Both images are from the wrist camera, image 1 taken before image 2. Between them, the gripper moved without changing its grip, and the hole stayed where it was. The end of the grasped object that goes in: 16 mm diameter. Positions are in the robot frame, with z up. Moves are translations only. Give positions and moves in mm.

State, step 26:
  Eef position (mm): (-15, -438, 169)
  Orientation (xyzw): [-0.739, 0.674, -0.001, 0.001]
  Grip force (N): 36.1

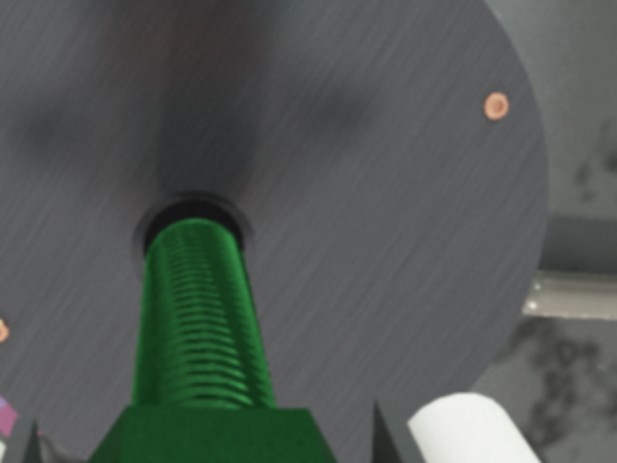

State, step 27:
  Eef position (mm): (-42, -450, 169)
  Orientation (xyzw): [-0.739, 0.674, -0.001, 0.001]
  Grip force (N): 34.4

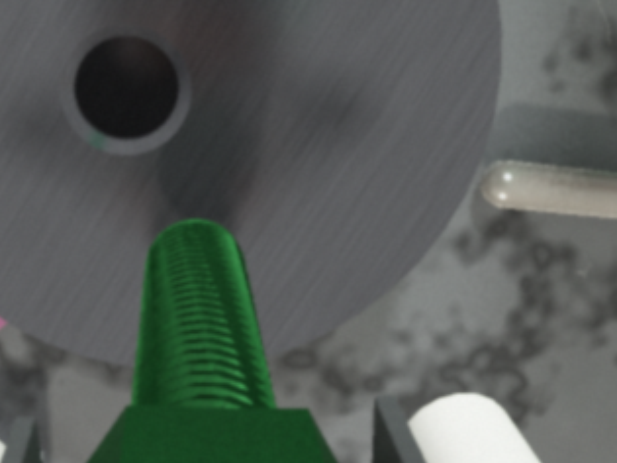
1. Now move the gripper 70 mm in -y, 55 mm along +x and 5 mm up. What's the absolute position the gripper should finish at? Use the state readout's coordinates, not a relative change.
(13, -520, 174)
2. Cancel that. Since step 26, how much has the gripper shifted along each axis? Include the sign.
(-27, -12, 0)
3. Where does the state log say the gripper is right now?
(-42, -450, 169)
